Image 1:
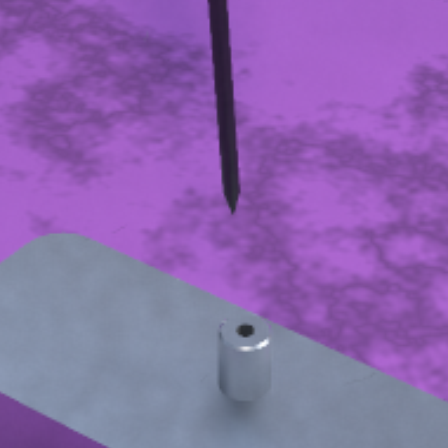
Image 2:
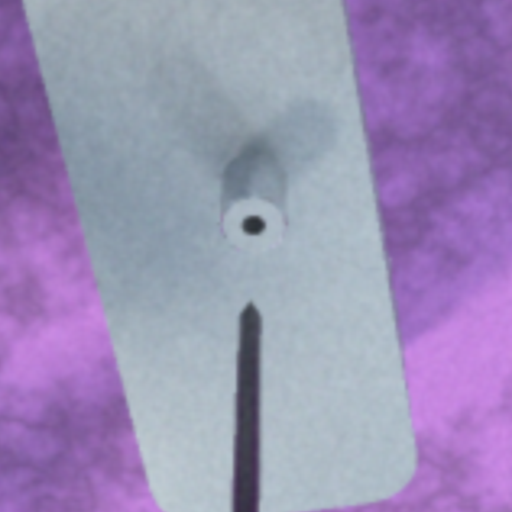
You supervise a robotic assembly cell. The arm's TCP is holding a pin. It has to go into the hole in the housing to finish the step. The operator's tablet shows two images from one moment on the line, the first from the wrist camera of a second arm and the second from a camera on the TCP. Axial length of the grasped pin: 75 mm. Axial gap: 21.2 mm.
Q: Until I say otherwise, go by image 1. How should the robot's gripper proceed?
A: Swing the pin's tail end 4° to the right and 4° nearer to the camera, pivoting on its tip. Move the pin 2 mm to the right and 2 mm nearer to the camera. Then guide it straight in.
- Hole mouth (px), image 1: (245,330)
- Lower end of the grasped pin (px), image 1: (233,213)
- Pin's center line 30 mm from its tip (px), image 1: (219,19)
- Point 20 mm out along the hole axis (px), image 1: (246,227)
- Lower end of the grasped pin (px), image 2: (250,302)
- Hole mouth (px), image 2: (253,225)
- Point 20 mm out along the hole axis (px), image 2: (251,316)
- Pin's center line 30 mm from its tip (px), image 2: (246,455)
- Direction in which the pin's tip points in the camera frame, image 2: [-0.03, -0.36, 0.93]
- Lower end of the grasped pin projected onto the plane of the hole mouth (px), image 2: (252,206)
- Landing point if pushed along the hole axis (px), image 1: (232,322)
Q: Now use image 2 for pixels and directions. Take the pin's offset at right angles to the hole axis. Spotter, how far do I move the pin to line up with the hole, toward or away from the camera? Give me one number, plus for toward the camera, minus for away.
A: -3 mm
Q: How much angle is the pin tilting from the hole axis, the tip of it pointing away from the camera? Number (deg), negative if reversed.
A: 5
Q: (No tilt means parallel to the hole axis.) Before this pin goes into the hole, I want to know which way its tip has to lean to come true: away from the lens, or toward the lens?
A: Toward the lens
